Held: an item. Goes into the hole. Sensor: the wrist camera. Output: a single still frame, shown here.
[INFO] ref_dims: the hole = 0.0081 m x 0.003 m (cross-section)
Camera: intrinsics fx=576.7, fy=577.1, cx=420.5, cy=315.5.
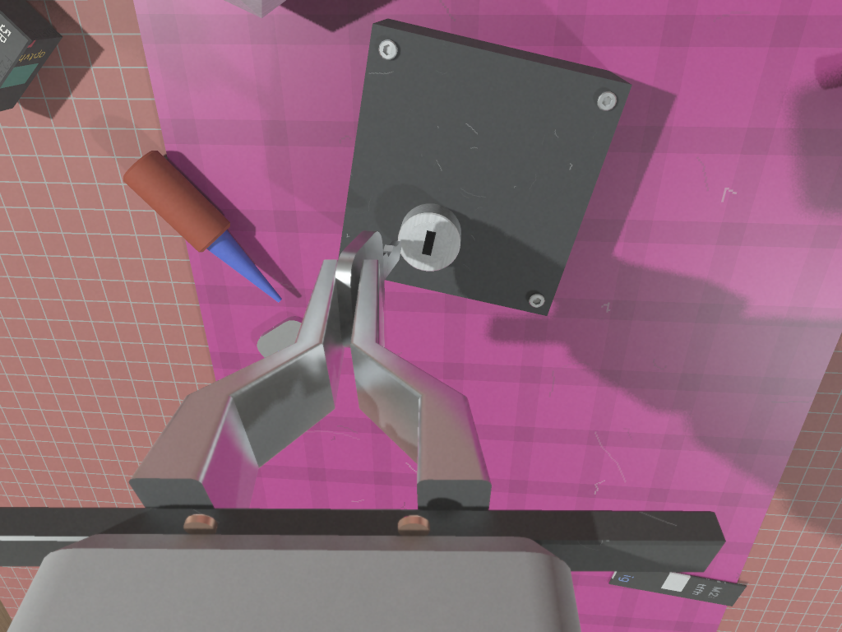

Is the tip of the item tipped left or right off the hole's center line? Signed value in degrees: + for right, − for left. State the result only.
9

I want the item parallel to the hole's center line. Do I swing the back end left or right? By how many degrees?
right, 9°

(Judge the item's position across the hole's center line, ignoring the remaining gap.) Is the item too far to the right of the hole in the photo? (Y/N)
N

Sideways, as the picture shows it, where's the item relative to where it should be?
Too far left

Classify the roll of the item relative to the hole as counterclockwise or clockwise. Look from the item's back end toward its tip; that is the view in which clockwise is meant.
counterclockwise
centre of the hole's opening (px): [428, 243]
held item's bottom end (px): [397, 244]
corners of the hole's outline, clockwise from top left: [426, 230], [436, 232], [430, 255], [421, 253]
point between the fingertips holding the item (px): [355, 294]
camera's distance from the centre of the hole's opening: 18.2 cm
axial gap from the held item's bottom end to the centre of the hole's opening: 3.2 mm
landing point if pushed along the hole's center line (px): [398, 240]
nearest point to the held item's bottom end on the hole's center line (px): [428, 247]
